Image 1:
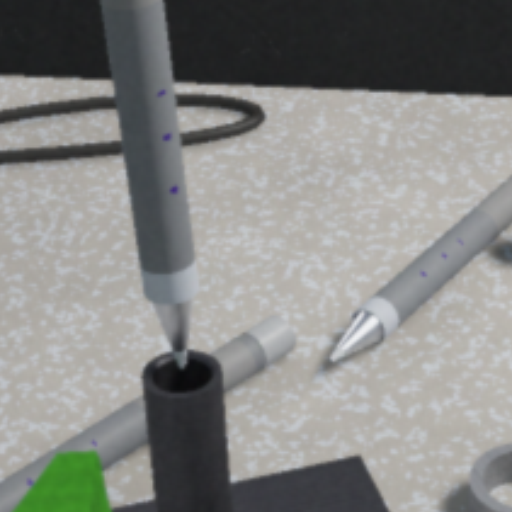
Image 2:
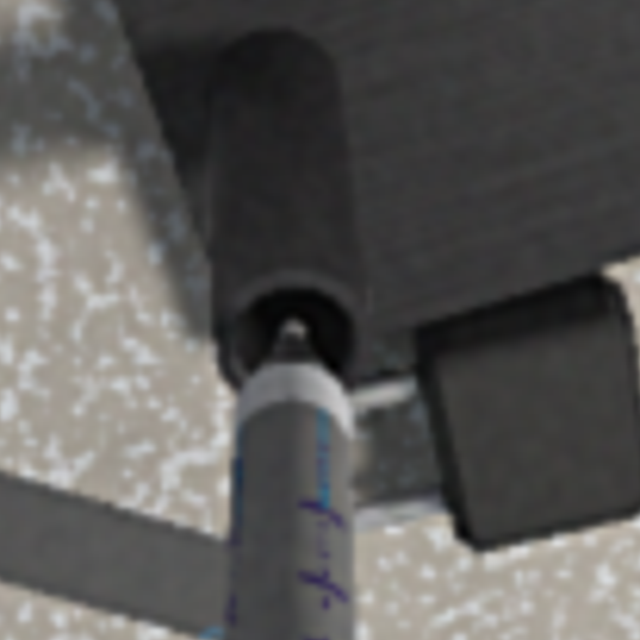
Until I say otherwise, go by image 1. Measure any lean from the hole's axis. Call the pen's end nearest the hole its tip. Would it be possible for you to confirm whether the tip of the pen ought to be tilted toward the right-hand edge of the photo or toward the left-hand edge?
It ought to be tilted toward the left-hand edge.

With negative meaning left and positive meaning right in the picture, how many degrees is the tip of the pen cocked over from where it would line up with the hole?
2°

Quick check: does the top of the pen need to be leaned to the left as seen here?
No.

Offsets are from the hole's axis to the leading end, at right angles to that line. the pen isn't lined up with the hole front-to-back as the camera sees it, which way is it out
back, away from the camera

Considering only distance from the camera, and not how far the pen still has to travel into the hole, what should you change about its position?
Move it closer to the camera

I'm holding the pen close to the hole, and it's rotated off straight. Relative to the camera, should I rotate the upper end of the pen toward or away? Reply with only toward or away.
toward

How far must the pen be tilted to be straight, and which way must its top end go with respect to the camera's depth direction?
4 degrees, top end toward the camera

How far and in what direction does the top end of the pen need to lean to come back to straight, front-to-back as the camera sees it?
4° toward the camera
